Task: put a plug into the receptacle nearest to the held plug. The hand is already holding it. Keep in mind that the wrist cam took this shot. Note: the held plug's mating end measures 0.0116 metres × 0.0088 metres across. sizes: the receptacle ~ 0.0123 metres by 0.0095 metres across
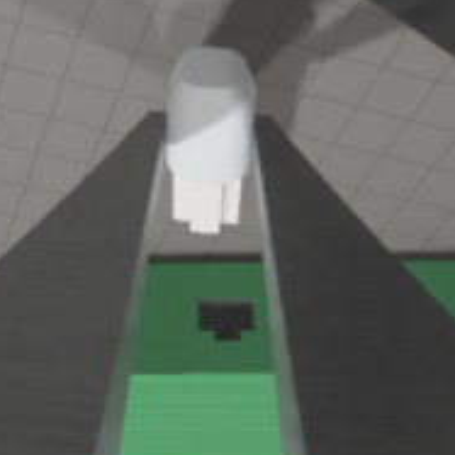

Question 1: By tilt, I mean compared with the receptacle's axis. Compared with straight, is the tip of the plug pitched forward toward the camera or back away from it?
The tip is pitched back away from the camera.
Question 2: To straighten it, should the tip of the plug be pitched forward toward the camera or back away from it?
The tip should be pitched forward toward the camera.
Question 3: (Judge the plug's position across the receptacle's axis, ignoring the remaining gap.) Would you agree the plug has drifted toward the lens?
Yes
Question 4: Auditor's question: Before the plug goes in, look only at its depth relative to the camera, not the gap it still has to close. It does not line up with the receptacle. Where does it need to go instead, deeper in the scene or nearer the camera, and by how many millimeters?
Deeper in the scene, 4 mm
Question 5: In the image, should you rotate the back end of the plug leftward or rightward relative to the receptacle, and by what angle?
Leftward, 2.6°
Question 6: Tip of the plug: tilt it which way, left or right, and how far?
2.6° to the right
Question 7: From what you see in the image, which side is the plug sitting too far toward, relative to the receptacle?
The left
